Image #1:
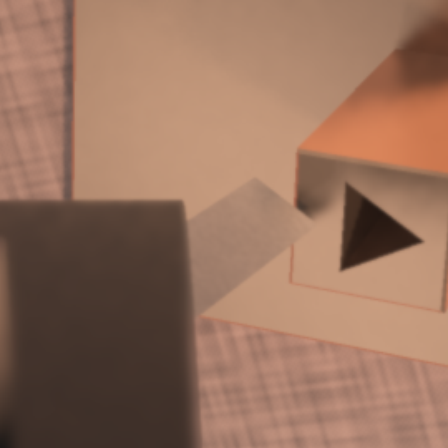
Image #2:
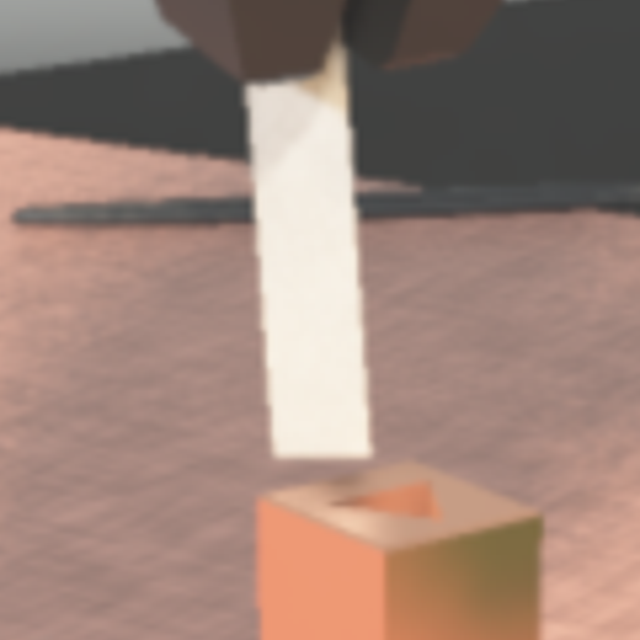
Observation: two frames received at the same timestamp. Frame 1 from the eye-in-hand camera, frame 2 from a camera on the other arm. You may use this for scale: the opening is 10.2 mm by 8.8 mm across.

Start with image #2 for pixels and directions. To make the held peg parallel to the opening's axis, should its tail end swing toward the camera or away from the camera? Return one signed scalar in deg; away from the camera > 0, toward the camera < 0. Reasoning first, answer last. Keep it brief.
If it were straight, the held peg would be seen about 73° from end-on
It's seen about 79° from end-on
Its tail end leans 79 - 73 = 6° away from the camera, so its leading end points toward the camera
Answer: -6
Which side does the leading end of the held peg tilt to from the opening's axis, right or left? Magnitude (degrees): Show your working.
Leading end at [332, 450]
20 mm back along its center line: [315, 206]
If it were straight, that would be at [329, 210]
The difference has a component of 13.8 px left
At about 12.56 px/mm, that's 13.8 / 12.56 = 1.1 mm
Its tail end leans asin(1.1 / 20) = 3° that way, so its leading end points right
Answer: 3 degrees right
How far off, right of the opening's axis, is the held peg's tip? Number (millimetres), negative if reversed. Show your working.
Leading end at [332, 450], opening at [398, 501]
Gap along the axis ≈ 1.8 mm
Pushed straight in, it lands at [332, 471]
Its miss has a component of 65.5 px left
Scale that way ≈ 12.52 px/mm
Offset = 65.5 / 12.52 = 5.2 mm
Answer: -5.2
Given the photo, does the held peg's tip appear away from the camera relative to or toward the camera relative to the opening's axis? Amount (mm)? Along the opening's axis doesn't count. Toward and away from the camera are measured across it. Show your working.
Image #2: leading end at [332, 450], opening at [398, 501]
Image #1: leading end at [276, 217], opening at [369, 232]
Let g be the gap along the axis, d the offset away from image #2's camera, and s the offset to the right in image #2
s ≈ -5.2 mm
In image #2 it looks 4.2 mm out along the axis: 0.95 g + 0.31 d = 4.2
In image #1 it looks -8.6 mm across the axis (right is positive): -0.99 d + 0.11 s = -8.6
Solving: g = 1.8 mm, d = 8.1 mm
Answer: 8.1 mm away
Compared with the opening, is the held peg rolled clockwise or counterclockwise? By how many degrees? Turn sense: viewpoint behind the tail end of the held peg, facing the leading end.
4 degrees counterclockwise
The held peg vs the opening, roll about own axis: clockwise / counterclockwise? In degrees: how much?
4 degrees counterclockwise
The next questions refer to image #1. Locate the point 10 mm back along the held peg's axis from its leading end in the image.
[231, 249]
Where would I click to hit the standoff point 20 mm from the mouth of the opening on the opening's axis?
[310, 311]
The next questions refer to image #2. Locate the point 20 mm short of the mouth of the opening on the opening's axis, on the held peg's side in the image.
[396, 256]
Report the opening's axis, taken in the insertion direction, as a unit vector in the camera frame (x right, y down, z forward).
[0.04, 0.96, 0.29]
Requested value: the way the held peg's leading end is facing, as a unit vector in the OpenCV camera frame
[0.08, 0.98, 0.18]
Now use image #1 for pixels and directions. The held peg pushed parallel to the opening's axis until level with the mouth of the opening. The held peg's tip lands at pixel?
[281, 211]
